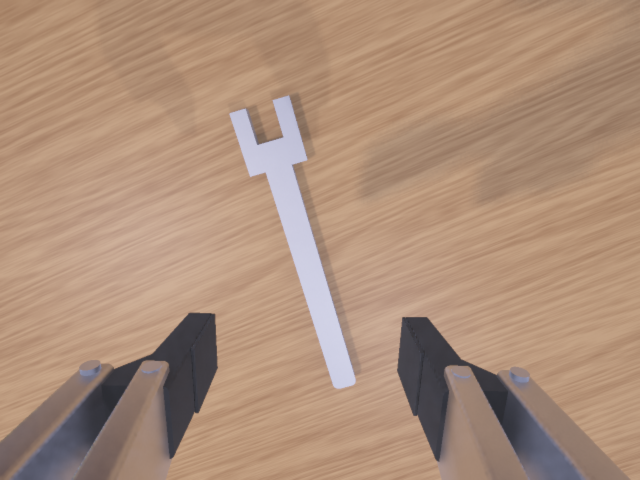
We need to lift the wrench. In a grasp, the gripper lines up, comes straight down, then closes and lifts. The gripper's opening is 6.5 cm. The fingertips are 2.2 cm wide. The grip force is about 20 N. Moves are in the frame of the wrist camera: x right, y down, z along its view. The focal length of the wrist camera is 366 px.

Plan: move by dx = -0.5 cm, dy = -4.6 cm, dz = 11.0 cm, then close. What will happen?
The fingers miss it, and close on air.

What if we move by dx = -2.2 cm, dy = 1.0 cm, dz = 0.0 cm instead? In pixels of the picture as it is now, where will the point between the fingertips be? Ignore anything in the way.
(246, 371)

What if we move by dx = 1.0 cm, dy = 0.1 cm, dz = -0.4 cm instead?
(336, 348)

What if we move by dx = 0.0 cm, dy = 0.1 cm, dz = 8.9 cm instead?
(313, 302)

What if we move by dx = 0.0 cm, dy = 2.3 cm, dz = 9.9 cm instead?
(313, 334)
